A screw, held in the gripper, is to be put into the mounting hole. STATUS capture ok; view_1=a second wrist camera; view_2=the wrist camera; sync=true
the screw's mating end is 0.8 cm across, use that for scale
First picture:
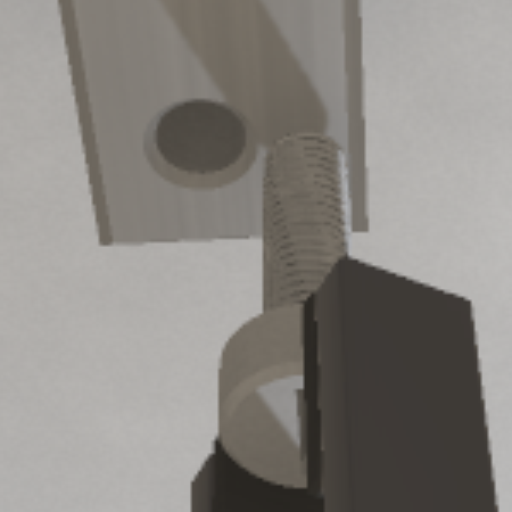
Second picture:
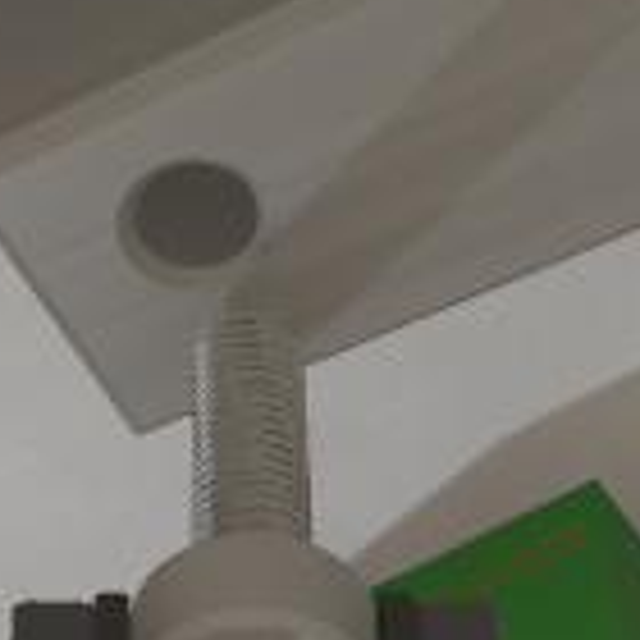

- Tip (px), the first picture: (305, 162)
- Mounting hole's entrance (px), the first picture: (200, 145)
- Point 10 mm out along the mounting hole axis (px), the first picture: (197, 214)
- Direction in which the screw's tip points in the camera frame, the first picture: [0.01, -0.72, 0.69]
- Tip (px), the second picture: (248, 352)
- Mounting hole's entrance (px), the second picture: (196, 226)
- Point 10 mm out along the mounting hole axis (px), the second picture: (195, 316)
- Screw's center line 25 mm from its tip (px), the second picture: (252, 599)
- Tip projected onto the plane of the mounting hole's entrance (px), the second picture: (248, 334)
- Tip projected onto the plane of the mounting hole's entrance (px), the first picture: (305, 148)
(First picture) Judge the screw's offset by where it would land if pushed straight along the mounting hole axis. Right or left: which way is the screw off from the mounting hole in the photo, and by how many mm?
Right, 9.9 mm
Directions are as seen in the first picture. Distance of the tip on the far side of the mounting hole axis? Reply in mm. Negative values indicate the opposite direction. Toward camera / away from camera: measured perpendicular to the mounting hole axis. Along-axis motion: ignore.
+0.3
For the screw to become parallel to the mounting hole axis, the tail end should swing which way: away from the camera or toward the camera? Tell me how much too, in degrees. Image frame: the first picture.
0.0°
